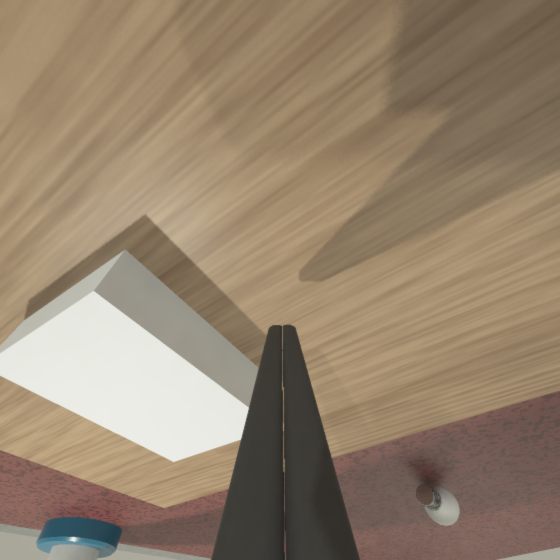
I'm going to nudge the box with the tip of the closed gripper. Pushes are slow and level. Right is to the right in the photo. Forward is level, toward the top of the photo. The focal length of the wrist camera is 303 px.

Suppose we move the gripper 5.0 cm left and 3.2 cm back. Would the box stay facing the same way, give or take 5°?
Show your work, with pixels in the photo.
The push goes from (282, 328) to (181, 373).
In the photo, it goes mostly left.
The center of mass is at (154, 376). Projected to the push's height, it's at (149, 388).
The push's line passes through the center of mass.
Pushing left, through the center of mass, slides it with almost no turn.
Answer: Yes.

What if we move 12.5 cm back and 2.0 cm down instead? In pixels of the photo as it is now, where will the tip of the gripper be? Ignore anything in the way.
(281, 427)

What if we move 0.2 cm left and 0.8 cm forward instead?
(278, 314)

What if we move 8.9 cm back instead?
(281, 429)

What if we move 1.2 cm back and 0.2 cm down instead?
(282, 342)

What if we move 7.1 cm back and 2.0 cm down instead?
(281, 383)
